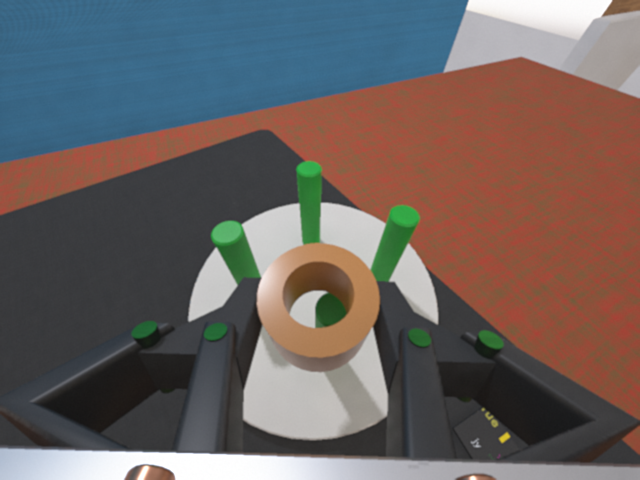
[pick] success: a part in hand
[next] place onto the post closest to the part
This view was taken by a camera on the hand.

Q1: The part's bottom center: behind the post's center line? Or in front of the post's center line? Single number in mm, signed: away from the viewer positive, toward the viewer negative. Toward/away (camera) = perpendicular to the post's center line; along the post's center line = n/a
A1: -5.0
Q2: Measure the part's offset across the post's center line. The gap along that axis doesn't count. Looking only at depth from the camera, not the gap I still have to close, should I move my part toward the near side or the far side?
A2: Toward the far side.
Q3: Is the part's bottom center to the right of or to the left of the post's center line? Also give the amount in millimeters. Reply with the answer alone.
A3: Left, 5.3 mm
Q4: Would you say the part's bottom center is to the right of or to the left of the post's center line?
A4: Left
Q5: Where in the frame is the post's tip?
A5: (334,308)
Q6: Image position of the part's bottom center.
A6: (318,317)
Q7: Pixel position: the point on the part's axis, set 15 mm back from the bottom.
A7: (318,298)
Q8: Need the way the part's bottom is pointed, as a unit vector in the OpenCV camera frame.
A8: [0.00, 0.61, 0.79]
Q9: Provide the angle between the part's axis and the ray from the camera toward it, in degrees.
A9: 20°
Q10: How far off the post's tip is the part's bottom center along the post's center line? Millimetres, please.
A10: 3.2 mm
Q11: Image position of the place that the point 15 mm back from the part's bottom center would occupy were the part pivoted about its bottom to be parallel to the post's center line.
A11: (318,298)
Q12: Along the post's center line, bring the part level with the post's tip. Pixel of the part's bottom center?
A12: (318,320)
